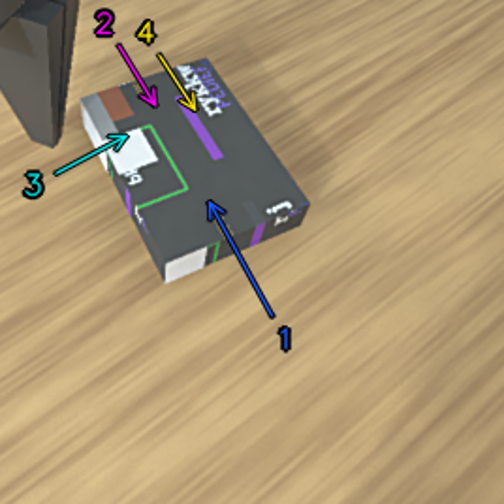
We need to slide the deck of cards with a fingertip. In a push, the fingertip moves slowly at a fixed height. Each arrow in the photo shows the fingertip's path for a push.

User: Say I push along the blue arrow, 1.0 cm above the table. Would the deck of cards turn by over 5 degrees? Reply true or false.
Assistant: false

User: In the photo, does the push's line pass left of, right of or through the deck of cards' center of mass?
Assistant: Through it

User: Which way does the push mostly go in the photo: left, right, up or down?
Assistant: up
